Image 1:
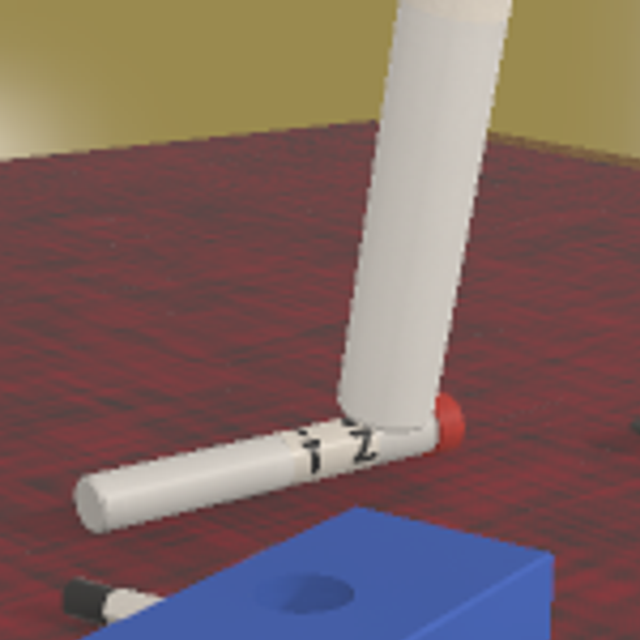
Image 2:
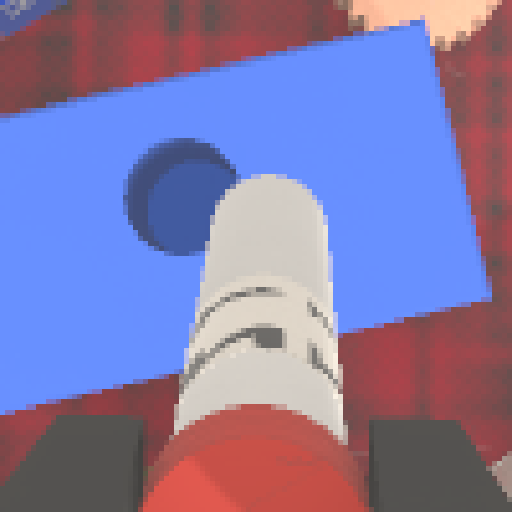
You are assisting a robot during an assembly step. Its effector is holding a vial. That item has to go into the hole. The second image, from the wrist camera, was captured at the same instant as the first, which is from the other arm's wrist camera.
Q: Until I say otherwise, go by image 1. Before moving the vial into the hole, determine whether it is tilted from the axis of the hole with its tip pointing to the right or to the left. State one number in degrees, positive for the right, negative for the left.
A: -8
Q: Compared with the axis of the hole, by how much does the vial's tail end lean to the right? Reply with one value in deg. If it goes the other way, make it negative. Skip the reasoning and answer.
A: +8
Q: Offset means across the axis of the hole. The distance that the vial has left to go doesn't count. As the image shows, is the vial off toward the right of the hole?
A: Yes
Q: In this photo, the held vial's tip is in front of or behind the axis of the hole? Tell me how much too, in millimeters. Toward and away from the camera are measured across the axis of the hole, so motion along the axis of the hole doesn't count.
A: 3.9 mm behind
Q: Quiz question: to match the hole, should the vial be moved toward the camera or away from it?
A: Toward it
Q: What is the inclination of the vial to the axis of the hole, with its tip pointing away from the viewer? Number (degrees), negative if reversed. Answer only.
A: +10
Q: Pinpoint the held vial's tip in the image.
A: (384, 412)
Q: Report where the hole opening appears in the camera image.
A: (302, 593)
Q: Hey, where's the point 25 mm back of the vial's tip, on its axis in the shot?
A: (413, 244)
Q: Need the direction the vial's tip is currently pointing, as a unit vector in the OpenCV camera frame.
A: [-0.18, 0.78, 0.59]
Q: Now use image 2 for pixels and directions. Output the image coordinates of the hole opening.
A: (182, 196)
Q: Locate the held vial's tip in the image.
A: (269, 230)
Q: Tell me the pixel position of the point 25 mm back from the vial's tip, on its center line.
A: (266, 275)
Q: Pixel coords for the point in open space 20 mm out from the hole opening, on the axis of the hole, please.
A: (175, 189)
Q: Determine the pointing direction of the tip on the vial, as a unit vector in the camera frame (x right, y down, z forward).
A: [-0.01, -0.14, 0.99]
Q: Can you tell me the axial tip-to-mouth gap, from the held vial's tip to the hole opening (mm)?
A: 26.3
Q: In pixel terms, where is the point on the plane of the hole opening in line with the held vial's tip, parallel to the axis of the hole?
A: (270, 235)
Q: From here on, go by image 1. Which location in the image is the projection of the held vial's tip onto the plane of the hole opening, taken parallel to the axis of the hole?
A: (383, 583)
